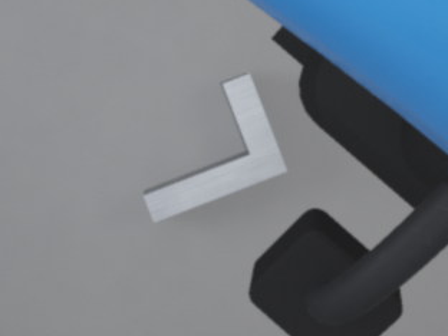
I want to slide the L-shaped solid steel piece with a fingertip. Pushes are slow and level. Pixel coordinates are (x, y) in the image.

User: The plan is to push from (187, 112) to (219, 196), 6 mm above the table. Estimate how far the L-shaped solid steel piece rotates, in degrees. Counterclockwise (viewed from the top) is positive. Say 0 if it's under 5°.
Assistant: 26
